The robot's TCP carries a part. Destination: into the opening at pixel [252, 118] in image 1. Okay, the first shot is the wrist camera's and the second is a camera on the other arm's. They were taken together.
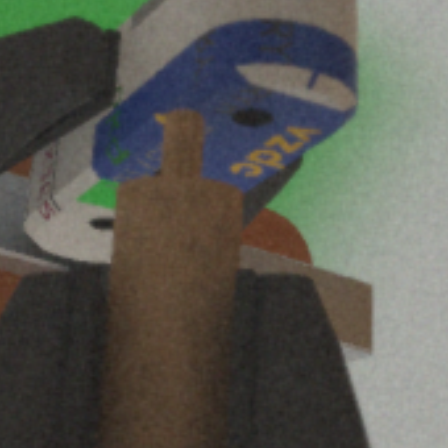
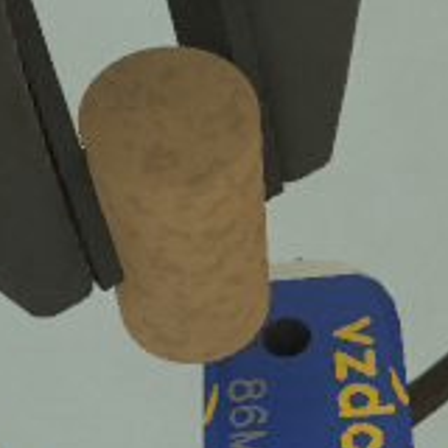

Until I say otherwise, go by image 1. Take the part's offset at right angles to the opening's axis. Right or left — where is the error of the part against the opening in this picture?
Left
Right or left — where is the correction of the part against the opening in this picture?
Right
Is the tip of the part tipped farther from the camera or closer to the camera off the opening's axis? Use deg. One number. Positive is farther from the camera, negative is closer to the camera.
-8
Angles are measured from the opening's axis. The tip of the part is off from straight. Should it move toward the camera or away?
away
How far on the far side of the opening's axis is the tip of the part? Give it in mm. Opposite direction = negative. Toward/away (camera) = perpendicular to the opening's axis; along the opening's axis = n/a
-3
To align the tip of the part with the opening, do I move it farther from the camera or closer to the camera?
Farther
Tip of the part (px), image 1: [184, 114]
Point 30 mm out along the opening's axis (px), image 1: [240, 442]
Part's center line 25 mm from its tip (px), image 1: [167, 395]
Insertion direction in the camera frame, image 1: [0.00, -0.86, 0.52]
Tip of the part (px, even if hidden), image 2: [201, 343]
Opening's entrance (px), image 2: [286, 337]
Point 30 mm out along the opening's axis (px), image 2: [244, 75]
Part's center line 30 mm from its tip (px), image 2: [170, 120]
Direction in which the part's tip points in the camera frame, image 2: [-0.10, 0.53, 0.84]
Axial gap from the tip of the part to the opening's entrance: 1 mm
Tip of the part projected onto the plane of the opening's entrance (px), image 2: [203, 352]
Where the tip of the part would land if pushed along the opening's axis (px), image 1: [185, 102]
